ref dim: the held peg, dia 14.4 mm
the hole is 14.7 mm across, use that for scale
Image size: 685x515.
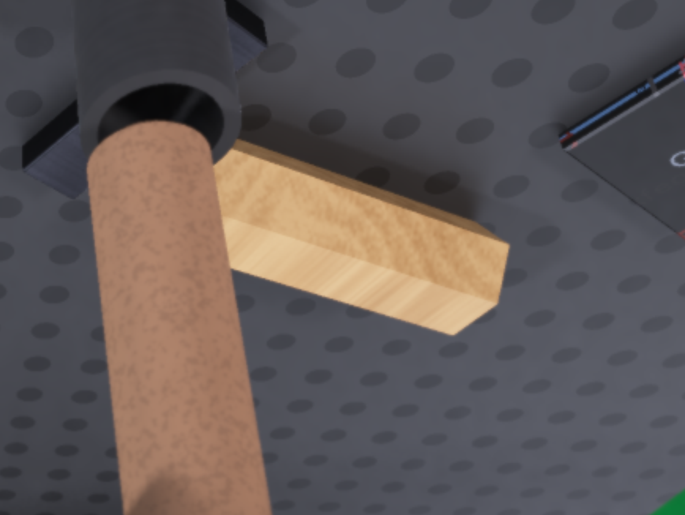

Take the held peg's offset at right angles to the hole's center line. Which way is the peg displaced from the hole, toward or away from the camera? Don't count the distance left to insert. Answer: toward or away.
away

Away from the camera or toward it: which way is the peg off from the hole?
away

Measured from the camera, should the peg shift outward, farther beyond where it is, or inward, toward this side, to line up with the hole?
Inward

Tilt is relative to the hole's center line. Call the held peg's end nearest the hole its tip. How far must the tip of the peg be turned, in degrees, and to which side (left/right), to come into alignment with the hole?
1.7 degrees, right

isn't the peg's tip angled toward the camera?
yes

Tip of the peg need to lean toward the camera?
No

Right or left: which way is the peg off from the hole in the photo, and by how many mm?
Left, 2 mm
